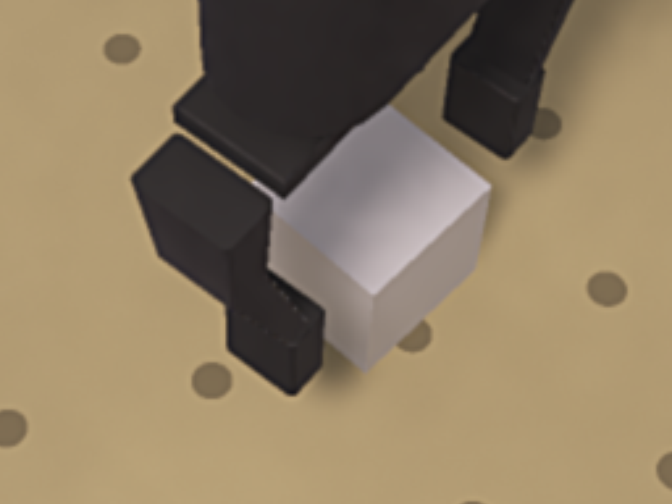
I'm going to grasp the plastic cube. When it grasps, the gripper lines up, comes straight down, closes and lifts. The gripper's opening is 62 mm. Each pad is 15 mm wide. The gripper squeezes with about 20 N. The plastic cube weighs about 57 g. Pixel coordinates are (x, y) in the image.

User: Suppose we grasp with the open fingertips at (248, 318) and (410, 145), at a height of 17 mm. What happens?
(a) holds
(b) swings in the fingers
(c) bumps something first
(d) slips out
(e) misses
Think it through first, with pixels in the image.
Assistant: Way in: clear.
The fingers overlap it by 23 mm from their tips.
Width at the pads: 39 mm
Once gripped, the pads press on it head-on.
Weight: about 57 g
Center of mass: (365, 230), 8 mm horizontally from the middle of where it's gripped
The pads can hold that.
Answer: a
